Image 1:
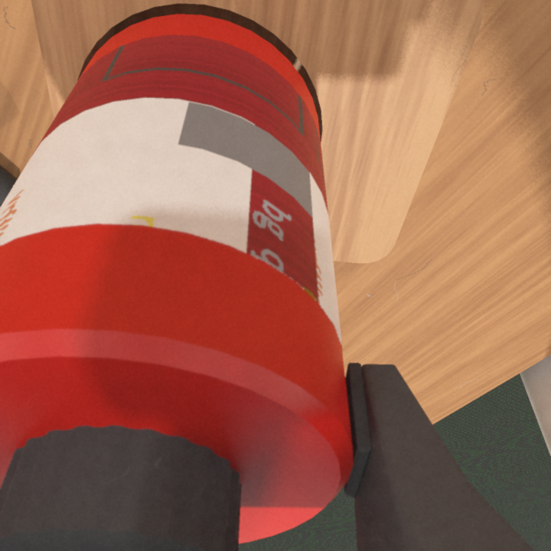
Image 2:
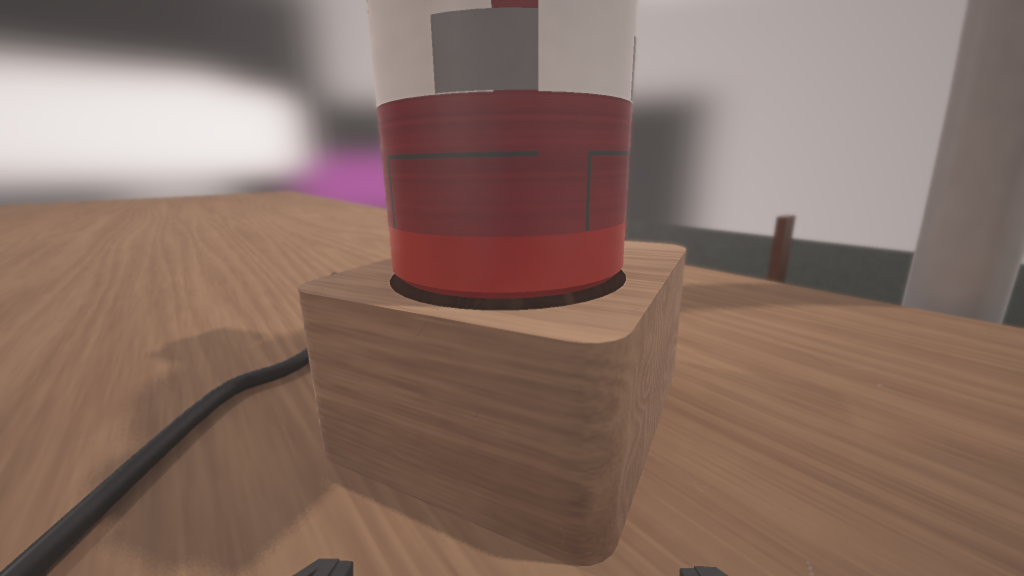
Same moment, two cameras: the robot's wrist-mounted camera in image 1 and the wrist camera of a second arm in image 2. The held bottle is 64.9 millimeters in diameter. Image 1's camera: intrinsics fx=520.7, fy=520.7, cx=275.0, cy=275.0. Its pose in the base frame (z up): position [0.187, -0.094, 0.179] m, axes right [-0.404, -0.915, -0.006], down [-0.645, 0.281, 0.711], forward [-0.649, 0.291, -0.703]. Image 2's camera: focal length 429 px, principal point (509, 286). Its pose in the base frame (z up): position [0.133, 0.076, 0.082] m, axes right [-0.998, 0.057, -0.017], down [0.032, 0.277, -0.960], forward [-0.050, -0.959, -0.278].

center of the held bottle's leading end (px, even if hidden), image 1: (199, 137)
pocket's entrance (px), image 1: (200, 133)
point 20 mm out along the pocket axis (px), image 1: (192, 175)
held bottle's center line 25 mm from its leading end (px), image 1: (188, 192)
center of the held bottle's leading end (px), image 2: (507, 266)
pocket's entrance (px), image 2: (507, 272)
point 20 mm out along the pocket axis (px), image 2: (506, 203)
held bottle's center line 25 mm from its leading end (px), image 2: (506, 178)
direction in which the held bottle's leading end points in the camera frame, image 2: [0.02, 0.96, 0.28]
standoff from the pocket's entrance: 2 mm
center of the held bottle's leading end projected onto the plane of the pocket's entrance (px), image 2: (507, 272)
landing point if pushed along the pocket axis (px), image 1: (200, 133)

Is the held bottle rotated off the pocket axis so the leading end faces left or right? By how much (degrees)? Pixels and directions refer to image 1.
0.0°

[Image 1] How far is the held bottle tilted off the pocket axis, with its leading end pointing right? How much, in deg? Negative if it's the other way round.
0.0
